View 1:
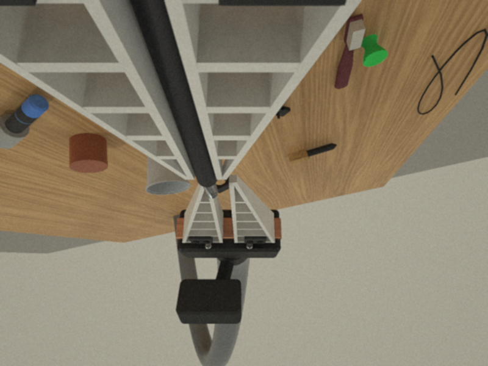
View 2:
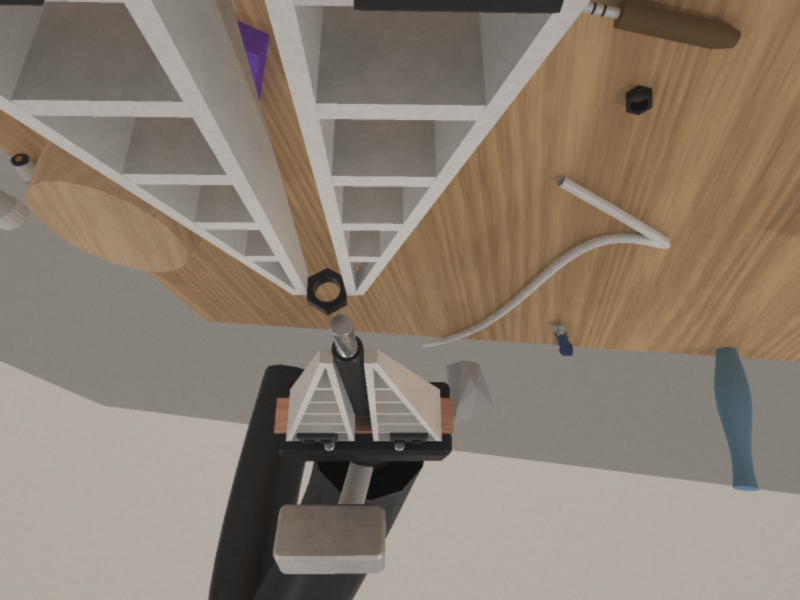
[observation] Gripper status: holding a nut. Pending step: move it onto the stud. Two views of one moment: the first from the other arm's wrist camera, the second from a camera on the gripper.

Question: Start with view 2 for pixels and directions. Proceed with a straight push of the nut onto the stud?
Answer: No. Swing the nut's rear end 7 degrees away from the camera, pivoting on its leading end. Move the nut 0.9 mm right and 8.6 mm toward the camera. Then push it straight on.
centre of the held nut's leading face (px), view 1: (219, 179)
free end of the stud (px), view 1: (211, 193)
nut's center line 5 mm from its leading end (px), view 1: (219, 183)
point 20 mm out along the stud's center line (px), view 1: (215, 205)
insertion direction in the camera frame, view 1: [0.00, -0.37, -0.93]
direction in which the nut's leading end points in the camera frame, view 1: [0.03, -0.47, -0.88]
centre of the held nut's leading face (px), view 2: (328, 294)
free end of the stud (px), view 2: (341, 325)
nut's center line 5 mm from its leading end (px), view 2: (326, 288)
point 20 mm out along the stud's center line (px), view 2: (332, 293)
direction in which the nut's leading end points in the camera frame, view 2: [-0.05, 0.27, 0.96]
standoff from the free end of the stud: 0.7 mm
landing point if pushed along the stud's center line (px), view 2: (329, 295)
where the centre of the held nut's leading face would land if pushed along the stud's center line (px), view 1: (219, 178)
